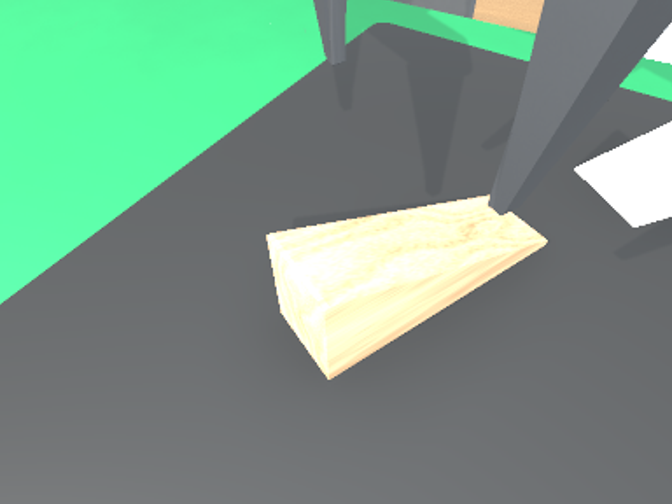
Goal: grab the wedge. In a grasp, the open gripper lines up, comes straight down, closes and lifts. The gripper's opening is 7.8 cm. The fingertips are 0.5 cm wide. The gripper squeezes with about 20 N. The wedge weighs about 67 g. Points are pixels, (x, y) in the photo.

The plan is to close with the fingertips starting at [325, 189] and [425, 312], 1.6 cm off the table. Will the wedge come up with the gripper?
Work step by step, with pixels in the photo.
Way in: clear.
The fingers overlap it by 1.8 cm from their tips.
Width at the pads: 3.5 cm
Once gripped, the pads press on it head-on.
Weight: about 67 g
Center of mass: [390, 272], 0.1 cm horizontally from the middle of where it's gripped
The pads can hold that.
Answer: Yes
